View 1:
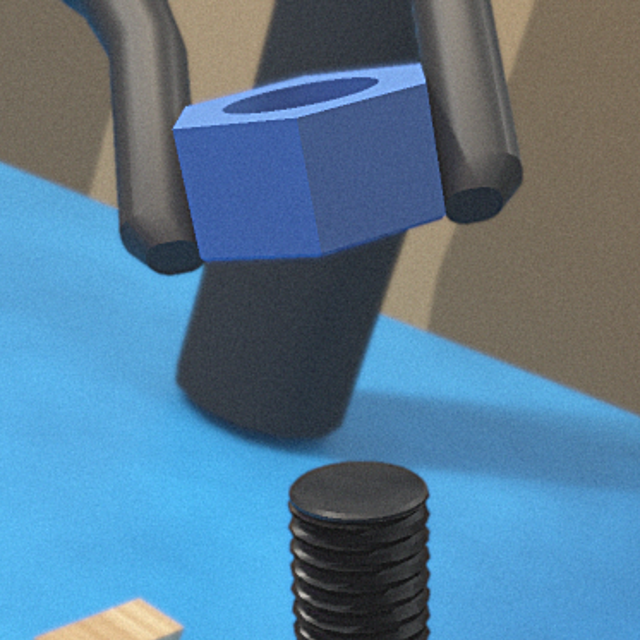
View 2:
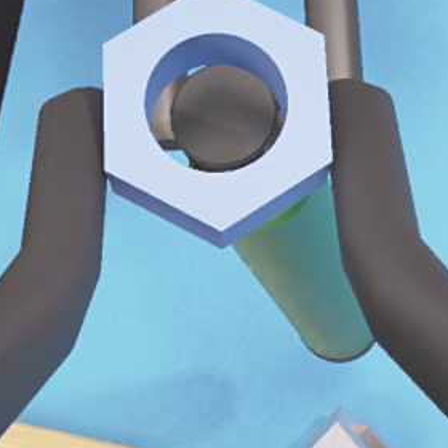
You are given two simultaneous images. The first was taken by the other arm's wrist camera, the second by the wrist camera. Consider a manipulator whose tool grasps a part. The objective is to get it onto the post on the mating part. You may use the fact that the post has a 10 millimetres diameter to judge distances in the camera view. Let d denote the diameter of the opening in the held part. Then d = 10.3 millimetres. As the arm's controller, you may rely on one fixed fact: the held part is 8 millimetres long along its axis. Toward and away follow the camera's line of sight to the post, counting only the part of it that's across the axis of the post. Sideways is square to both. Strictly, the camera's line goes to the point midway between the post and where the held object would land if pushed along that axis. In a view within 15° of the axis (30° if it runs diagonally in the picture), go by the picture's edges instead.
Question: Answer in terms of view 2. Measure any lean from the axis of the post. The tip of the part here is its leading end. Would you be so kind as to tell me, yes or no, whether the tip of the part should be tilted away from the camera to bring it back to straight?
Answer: No
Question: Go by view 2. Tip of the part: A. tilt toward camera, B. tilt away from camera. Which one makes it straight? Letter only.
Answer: A
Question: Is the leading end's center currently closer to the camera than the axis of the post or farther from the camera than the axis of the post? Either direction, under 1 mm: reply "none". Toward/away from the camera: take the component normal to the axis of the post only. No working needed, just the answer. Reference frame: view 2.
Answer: Closer
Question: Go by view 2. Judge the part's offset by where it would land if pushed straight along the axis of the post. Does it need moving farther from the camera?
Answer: Yes.
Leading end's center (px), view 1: (324, 225)
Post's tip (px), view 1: (358, 486)
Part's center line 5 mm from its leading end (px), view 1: (310, 150)
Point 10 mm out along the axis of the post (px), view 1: (354, 345)
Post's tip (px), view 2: (223, 113)
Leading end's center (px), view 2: (217, 129)
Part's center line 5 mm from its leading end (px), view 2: (216, 113)
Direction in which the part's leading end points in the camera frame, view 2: [0.00, 0.33, 0.94]
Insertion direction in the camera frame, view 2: [0.16, 0.37, 0.92]
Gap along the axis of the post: 16.3 mm
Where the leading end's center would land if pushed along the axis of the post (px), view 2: (246, 179)
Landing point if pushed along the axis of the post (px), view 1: (331, 452)
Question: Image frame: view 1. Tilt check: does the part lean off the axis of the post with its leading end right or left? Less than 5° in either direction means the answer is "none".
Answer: Right
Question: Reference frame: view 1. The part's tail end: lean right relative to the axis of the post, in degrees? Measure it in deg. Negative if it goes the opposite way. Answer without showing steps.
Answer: -9
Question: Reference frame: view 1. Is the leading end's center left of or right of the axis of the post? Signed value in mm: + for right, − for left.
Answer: -1.8
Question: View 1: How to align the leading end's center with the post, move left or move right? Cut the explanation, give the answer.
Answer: Right
